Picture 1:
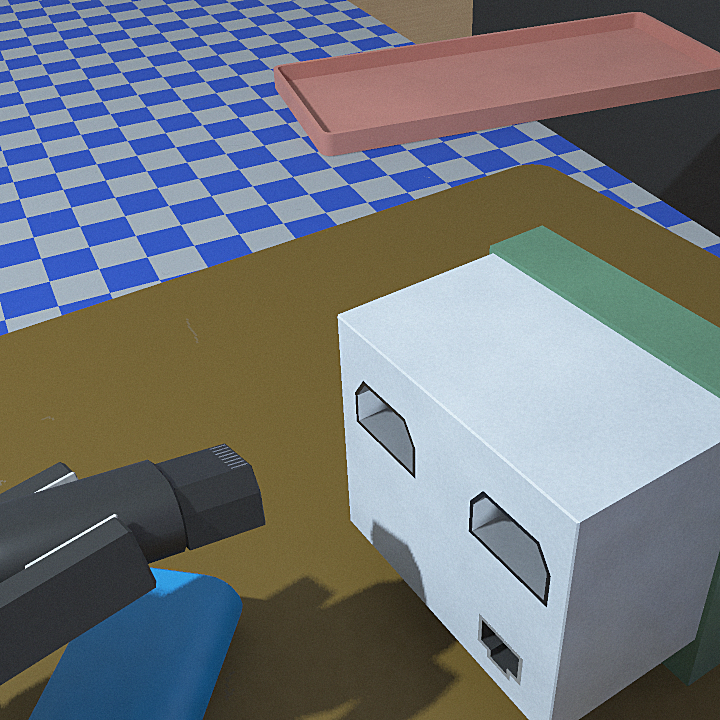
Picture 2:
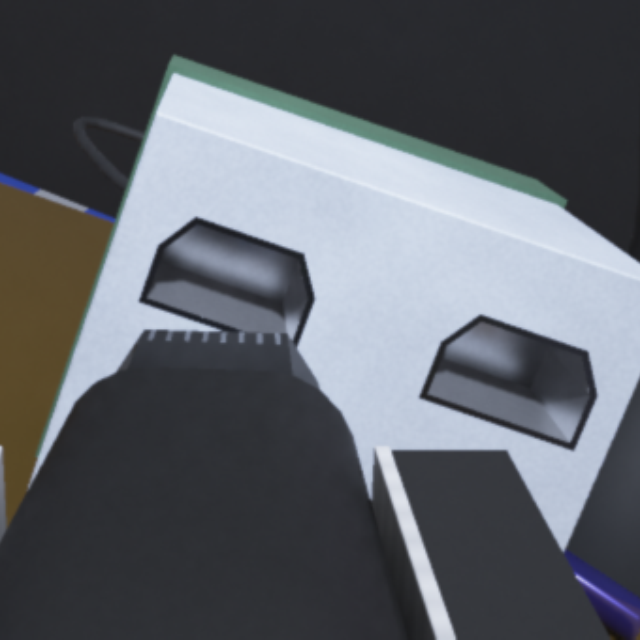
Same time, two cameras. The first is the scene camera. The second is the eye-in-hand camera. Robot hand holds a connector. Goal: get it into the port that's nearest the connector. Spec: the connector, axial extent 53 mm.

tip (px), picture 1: (242, 480)
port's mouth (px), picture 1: (384, 424)
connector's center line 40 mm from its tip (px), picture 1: (49, 541)
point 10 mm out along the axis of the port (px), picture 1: (346, 442)
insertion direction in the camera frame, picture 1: [0.84, -0.35, 0.42]
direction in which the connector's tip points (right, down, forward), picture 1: [0.87, -0.24, 0.42]
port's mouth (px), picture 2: (233, 282)
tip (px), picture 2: (215, 389)
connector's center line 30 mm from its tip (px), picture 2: (196, 544)
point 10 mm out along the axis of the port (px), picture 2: (234, 309)
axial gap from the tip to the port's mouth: 34.2 mm
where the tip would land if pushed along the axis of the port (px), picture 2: (216, 275)
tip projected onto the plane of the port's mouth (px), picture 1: (377, 418)
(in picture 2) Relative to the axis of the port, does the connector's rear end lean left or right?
left
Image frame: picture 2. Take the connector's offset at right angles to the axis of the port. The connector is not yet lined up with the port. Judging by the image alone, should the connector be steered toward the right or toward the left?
Toward the right
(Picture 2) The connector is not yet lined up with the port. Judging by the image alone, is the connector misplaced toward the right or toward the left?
Toward the left
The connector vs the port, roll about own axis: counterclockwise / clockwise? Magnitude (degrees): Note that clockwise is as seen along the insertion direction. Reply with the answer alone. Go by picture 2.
counterclockwise, 19°
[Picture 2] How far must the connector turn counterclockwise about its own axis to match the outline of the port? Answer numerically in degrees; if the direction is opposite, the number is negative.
-19
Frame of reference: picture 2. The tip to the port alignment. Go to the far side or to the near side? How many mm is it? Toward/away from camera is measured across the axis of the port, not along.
far side, 1.0 mm
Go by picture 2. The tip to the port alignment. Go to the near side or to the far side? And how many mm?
far side, 1.0 mm
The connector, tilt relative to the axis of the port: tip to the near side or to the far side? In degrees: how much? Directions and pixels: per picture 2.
far side, 7°
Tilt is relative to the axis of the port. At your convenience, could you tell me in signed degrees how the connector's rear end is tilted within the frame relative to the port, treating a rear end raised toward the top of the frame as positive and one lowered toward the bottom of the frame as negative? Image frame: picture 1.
+7°
